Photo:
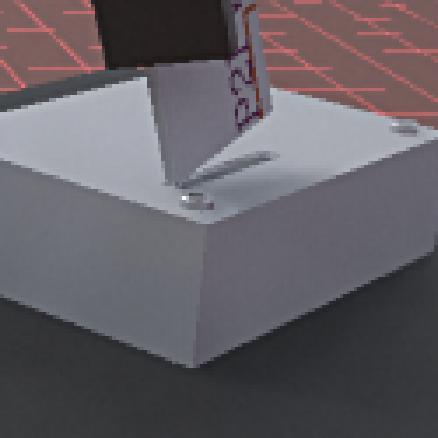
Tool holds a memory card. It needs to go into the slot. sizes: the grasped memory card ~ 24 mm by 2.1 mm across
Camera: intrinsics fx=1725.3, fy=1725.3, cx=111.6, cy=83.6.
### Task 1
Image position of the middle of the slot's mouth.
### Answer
(225, 168)
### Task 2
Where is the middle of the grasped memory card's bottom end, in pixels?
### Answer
(221, 146)
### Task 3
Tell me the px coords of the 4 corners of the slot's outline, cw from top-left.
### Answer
(168, 183), (263, 151), (277, 155), (183, 187)
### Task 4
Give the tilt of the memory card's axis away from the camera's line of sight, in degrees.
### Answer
65°
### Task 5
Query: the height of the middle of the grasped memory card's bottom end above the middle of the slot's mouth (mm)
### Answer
4.0 mm
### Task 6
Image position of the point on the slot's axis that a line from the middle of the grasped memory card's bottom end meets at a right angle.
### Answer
(227, 142)
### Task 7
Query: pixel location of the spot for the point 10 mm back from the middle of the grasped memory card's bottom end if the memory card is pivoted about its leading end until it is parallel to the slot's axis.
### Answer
(228, 78)
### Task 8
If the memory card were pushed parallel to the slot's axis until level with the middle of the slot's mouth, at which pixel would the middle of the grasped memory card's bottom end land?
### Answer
(218, 172)
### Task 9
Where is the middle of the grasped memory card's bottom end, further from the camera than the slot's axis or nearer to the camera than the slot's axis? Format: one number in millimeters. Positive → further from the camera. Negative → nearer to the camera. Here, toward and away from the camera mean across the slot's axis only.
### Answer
-2.4
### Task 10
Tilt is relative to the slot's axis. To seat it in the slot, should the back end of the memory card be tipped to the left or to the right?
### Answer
right
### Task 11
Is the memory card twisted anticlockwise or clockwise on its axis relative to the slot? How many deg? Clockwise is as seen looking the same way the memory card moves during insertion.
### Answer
Clockwise, 1°
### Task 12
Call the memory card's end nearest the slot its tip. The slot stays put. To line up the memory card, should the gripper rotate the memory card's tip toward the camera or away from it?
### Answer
Rotate the tip 10° toward the camera.
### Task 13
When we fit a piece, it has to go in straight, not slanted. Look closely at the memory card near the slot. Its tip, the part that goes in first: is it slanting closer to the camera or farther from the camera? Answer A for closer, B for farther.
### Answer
B
